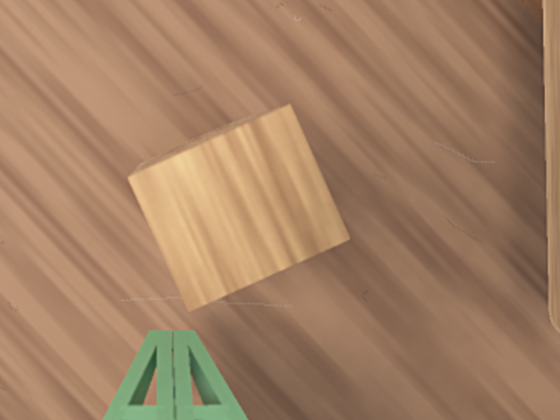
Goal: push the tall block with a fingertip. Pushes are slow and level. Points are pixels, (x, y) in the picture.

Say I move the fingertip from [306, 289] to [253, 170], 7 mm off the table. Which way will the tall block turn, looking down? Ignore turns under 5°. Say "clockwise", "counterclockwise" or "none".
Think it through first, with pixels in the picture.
In the picture, it goes mostly up.
The center of mass is at [217, 191]. Projected to the push's height, it's at [207, 182].
The push's line passes right of the center of mass.
Pushing up, right of the center of mass, turns it counterclockwise.
Answer: counterclockwise
